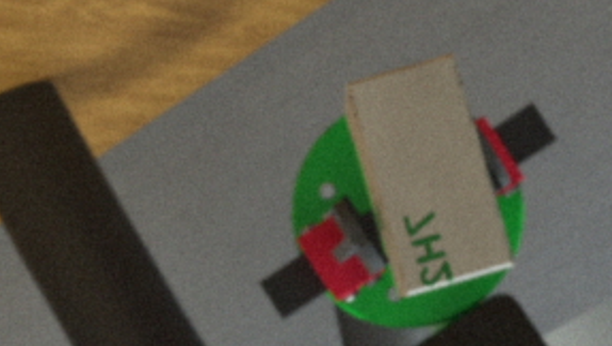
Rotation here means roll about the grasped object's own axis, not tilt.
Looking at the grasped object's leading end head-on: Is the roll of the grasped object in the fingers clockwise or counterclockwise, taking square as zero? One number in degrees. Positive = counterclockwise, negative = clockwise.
-17
